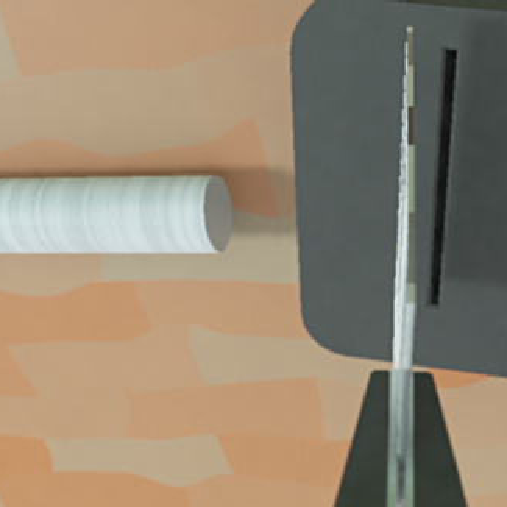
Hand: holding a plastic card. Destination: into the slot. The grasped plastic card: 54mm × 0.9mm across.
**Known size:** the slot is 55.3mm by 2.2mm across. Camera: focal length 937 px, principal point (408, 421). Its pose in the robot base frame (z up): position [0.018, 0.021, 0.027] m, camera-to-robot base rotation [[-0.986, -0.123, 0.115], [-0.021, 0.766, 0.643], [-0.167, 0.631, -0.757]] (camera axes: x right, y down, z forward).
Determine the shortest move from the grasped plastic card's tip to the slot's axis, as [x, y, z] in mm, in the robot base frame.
[-6.8, 6.5, 0.0]
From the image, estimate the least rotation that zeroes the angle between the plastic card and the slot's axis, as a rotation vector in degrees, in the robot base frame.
[1, 10, 0]
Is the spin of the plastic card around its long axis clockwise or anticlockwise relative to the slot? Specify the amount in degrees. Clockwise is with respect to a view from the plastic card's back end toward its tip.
1 degree clockwise
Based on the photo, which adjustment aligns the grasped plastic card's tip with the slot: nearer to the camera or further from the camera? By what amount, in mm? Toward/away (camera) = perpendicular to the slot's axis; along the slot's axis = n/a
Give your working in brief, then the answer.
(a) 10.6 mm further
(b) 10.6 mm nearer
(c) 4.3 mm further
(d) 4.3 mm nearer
Tip at (403, 171), slot at (441, 190)
Gap along the axis ≈ 6.4 mm
Pushed straight in, it lands at (408, 157)
Its miss has a component of 20.0 px nearer to the camera
Scale that way ≈ 4.64 px/mm
Offset = 20.0 / 4.64 = 4.3 mm
Answer: c
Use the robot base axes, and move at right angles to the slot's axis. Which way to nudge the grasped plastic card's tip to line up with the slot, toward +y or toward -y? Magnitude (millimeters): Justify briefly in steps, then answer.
Move to the right ≈ 8.4 mm, along [-0.96, 0.28, 0.00]
Move further from the camera ≈ 4.3 mm, along [0.28, 0.96, 0.00]
y: 8.4 × 0.28 + 4.3 × 0.96 = 6.5 mm
Answer: 6.5 mm +y
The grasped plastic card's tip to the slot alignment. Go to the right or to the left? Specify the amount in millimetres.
8.4 mm right
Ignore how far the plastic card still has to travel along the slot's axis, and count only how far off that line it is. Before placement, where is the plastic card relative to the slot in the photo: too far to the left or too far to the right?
It's too far to the left.
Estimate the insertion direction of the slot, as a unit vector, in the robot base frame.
[0.00, 0.00, -1.00]
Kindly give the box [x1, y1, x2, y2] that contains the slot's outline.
[428, 51, 456, 306]
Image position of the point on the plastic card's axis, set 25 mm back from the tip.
(402, 236)
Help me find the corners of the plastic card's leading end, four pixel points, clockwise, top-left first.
(407, 34), (412, 34), (399, 284), (395, 284)
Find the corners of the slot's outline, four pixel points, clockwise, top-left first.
(445, 51), (456, 52), (438, 306), (428, 305)
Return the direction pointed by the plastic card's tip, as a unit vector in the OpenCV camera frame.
[0.00, -0.66, 0.76]
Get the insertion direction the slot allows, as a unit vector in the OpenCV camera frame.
[0.17, -0.63, 0.76]
